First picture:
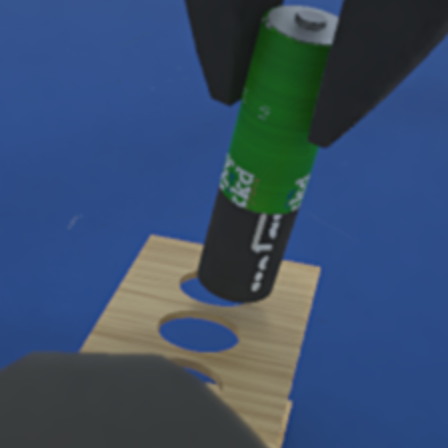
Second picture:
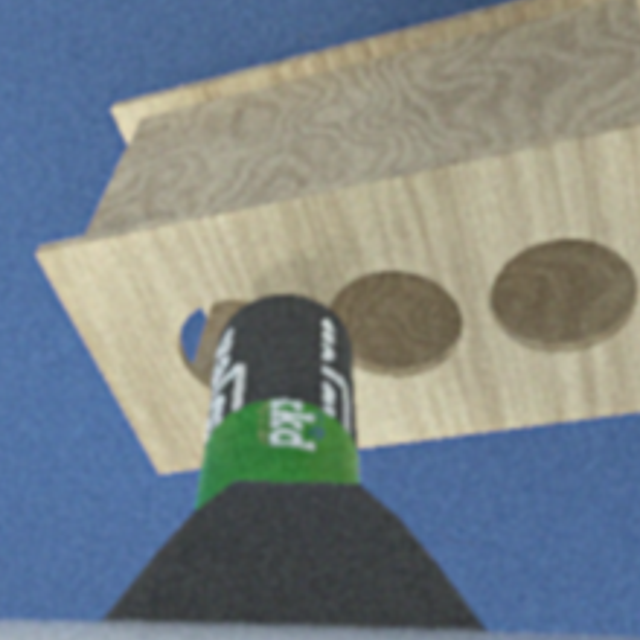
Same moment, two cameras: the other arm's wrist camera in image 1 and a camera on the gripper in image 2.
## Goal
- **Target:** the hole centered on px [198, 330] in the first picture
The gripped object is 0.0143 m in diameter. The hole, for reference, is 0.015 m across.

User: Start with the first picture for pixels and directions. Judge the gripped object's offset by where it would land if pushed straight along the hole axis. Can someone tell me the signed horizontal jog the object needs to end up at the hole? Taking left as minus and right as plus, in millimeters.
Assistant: -5 mm
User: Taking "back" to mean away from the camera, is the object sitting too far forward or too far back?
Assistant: too far back
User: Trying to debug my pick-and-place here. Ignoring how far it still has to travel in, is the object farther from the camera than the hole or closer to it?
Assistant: Farther
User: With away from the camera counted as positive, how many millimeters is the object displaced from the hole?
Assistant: 10 mm
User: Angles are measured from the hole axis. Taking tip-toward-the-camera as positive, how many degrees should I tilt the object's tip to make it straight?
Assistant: 9 degrees
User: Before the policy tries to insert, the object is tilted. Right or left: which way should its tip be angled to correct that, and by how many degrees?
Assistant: Right, 5 degrees
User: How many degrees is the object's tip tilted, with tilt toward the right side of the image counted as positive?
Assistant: -5°
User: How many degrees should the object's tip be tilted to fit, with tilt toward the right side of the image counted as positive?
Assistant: 5°
